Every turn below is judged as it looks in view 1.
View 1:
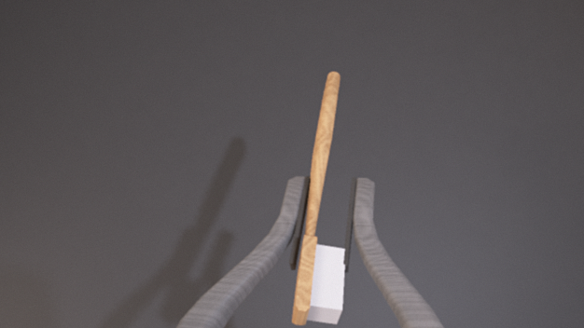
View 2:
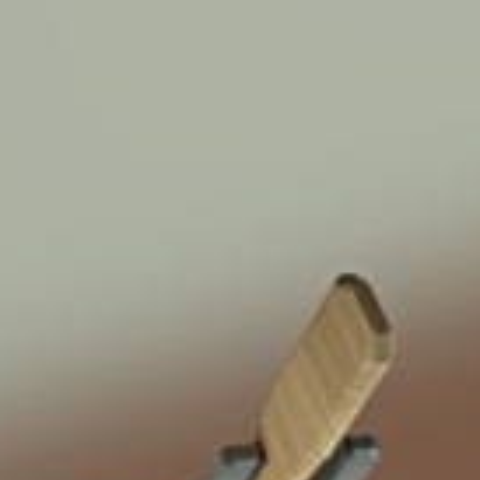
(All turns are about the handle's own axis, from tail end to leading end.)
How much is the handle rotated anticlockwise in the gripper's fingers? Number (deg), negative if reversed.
-15
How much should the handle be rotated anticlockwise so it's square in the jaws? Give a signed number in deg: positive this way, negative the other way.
15
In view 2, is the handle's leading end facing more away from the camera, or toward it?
toward
